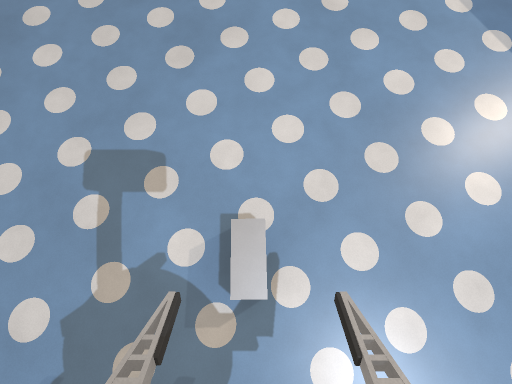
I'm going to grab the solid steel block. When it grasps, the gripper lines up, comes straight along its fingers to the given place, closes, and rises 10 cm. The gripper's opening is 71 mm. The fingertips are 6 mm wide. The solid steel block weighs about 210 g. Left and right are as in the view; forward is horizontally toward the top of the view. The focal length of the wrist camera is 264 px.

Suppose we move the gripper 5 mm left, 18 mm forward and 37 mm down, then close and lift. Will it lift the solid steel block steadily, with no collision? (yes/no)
no

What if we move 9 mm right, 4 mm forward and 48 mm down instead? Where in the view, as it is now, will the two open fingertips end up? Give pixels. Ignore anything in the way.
(216, 284) and (327, 284)

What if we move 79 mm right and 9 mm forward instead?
(350, 275) and (501, 275)

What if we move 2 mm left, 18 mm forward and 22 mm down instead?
(190, 259) and (317, 259)

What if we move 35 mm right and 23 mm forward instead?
(257, 245) and (402, 244)

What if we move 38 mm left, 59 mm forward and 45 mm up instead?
(60, 132) and (251, 132)

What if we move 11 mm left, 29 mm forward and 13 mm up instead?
(155, 229) and (312, 228)

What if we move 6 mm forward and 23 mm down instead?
(193, 282) and (321, 282)
